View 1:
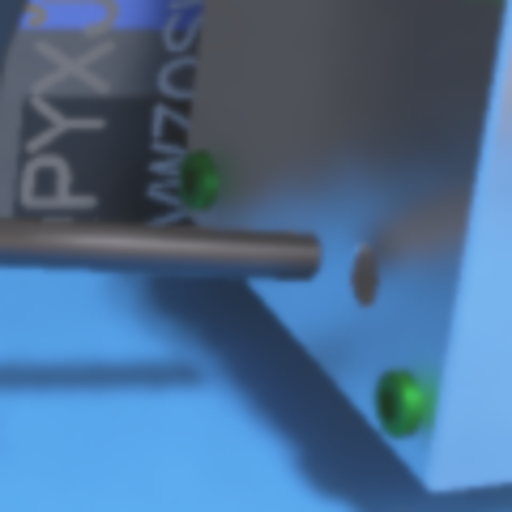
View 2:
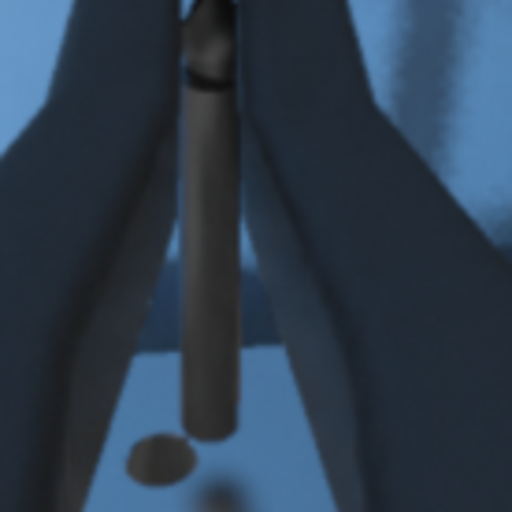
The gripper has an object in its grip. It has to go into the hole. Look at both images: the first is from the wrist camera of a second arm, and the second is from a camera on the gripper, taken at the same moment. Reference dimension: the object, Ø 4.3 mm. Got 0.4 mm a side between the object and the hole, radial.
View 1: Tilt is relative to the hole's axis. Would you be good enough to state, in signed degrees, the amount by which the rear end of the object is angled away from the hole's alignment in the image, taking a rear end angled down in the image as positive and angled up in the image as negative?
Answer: -7.9°
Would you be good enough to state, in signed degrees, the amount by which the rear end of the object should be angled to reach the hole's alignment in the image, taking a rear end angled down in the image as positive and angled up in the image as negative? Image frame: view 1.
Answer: +7.9°
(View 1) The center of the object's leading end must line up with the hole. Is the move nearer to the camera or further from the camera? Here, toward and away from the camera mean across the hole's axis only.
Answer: Nearer
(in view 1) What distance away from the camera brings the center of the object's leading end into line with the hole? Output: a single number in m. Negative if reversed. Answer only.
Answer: -0.0032
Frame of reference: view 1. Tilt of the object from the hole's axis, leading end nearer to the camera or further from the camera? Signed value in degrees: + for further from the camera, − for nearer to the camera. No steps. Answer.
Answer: -1.9
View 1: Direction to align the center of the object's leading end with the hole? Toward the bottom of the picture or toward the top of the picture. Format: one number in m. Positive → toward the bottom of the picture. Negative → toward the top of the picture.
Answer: +0.0020
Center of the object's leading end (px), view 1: [314, 257]
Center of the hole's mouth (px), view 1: [363, 276]
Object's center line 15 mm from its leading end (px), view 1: [150, 249]
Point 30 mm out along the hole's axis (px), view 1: [34, 309]
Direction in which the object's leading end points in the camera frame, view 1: [0.97, 0.03, 0.23]
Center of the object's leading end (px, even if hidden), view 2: [210, 424]
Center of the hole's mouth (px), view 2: [161, 459]
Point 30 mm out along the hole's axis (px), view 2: [116, 91]
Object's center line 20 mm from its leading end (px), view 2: [210, 198]
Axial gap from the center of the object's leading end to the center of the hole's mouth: 0.0029 m
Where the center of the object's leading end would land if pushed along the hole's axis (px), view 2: [213, 457]
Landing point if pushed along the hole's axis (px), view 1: [345, 254]
